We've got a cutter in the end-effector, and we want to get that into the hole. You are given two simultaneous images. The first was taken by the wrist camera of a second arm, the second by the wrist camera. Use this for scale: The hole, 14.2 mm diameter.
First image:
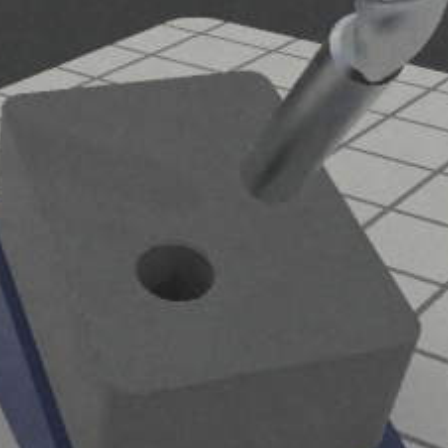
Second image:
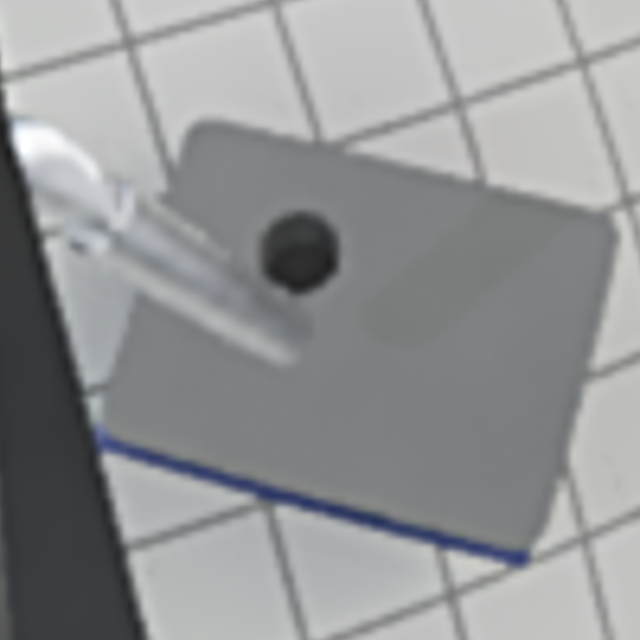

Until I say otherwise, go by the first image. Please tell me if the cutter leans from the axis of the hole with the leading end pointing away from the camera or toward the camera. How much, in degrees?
away, 27°
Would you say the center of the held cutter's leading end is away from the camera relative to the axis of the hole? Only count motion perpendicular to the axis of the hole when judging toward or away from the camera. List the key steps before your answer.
Leading end at (269, 175), hole at (175, 269)
Gap along the axis ≈ 17.4 mm
Pushed straight in, it lands at (252, 246)
Its miss has a component of 39.0 px away from the camera
Scale that way ≈ 3.86 px/mm
Offset = 39.0 / 3.86 = 10.1 mm
Answer: yes
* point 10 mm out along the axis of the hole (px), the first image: (183, 229)
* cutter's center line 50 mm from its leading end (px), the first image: (362, 56)
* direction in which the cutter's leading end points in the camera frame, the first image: [-0.22, 0.35, 0.91]
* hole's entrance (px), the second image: (299, 252)
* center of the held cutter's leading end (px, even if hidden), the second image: (284, 335)
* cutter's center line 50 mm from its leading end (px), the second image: (107, 220)
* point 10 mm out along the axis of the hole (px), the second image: (298, 241)
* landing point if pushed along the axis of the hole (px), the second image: (288, 347)
